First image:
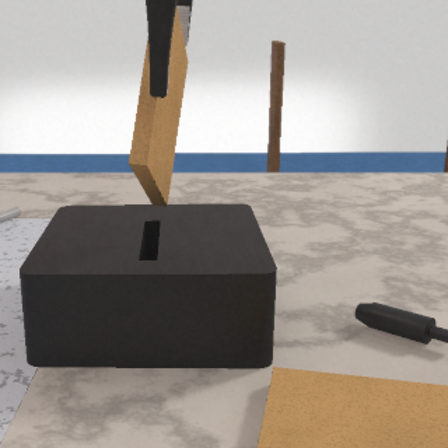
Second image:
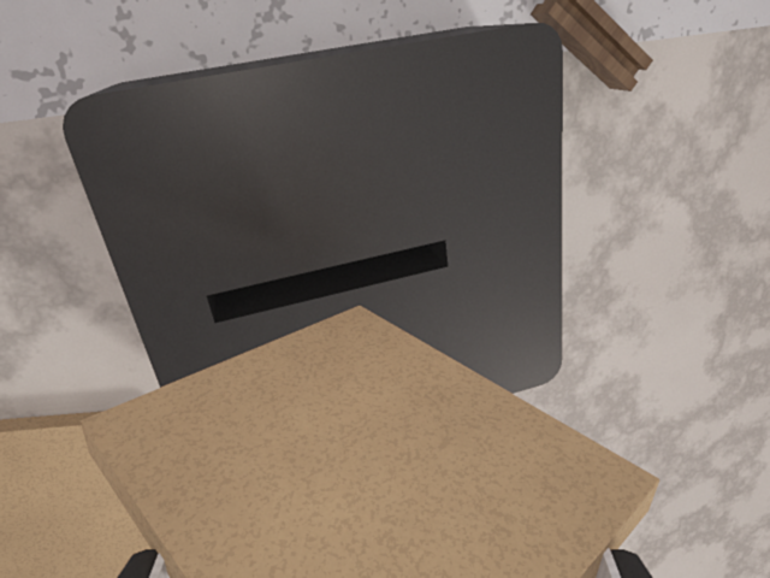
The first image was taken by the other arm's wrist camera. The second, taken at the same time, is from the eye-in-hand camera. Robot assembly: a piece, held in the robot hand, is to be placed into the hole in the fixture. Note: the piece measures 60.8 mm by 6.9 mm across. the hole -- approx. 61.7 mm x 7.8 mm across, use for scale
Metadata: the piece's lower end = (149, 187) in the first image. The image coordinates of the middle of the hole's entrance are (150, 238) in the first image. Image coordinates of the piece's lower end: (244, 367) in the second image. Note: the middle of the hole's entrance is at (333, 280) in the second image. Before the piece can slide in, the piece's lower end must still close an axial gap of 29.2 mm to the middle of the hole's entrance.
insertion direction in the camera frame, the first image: [0.03, 0.95, 0.33]
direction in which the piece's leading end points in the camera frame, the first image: [-0.15, 0.98, -0.14]
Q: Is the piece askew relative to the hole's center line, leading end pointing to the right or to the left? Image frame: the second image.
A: left
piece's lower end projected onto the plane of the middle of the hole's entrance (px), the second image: (240, 306)
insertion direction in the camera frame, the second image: [-0.26, -0.39, 0.88]
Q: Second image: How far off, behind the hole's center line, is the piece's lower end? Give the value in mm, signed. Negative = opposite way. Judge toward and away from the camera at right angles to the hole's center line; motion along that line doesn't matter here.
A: 0.4
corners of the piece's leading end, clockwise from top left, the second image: (79, 420), (359, 305), (358, 330), (88, 451)
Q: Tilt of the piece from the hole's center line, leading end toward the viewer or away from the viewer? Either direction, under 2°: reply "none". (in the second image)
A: toward
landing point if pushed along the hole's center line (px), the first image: (150, 254)
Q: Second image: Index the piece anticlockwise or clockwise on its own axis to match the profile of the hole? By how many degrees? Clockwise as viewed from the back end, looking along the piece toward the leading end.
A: anticlockwise, 8.4°
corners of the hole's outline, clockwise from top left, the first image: (144, 220), (160, 220), (157, 260), (138, 260)
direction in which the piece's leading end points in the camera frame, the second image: [-0.69, -0.36, 0.63]
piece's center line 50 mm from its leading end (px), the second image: (427, 522)
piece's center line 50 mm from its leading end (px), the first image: (166, 72)
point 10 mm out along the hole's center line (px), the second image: (340, 296)
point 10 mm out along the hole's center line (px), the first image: (150, 217)
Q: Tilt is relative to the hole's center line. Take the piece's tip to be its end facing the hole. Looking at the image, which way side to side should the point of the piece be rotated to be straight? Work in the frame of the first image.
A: Right
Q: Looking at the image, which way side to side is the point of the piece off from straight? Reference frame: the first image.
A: Left
